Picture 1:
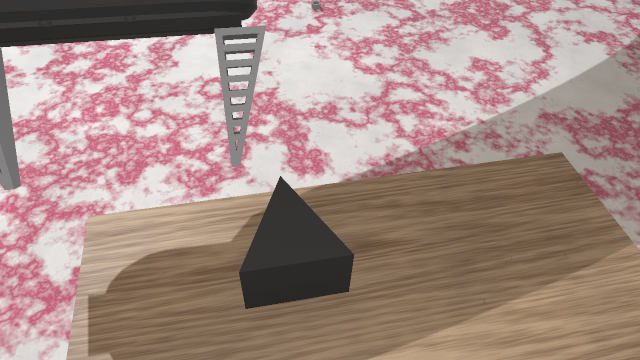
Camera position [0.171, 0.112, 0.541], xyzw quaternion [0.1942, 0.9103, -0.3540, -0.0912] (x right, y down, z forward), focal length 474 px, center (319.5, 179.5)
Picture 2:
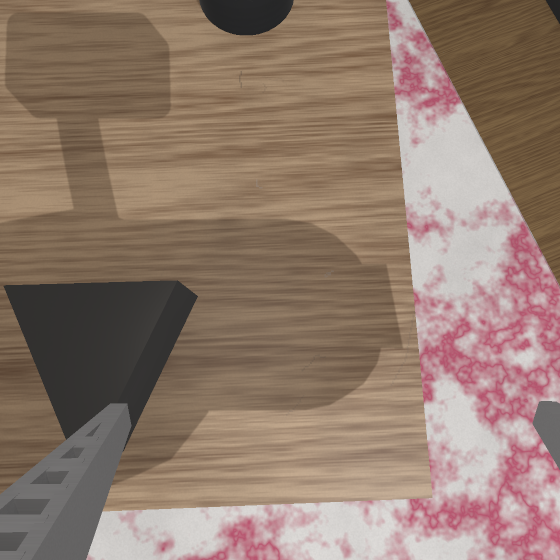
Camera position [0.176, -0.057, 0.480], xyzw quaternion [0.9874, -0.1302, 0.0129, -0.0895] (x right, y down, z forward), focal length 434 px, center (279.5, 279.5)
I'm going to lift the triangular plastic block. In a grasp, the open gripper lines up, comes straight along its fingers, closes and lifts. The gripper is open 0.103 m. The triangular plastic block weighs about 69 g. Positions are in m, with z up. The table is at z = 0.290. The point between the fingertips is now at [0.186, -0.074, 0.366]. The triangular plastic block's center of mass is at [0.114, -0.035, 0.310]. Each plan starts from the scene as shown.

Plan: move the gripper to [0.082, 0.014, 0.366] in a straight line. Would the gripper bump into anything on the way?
No

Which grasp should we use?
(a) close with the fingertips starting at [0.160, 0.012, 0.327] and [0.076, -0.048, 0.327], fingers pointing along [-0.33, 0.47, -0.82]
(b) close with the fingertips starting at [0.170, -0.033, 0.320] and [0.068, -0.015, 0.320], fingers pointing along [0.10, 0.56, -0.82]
(b)

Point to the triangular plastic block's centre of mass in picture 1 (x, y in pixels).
[291, 251]

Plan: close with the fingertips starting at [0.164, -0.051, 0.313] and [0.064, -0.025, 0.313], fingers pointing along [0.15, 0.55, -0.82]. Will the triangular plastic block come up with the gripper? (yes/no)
yes

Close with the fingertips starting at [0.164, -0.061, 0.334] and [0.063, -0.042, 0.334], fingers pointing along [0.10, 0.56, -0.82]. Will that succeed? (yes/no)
no

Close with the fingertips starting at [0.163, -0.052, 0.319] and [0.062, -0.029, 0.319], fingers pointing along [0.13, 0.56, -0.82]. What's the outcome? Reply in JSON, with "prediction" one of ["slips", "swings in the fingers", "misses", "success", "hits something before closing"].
{"prediction": "success"}
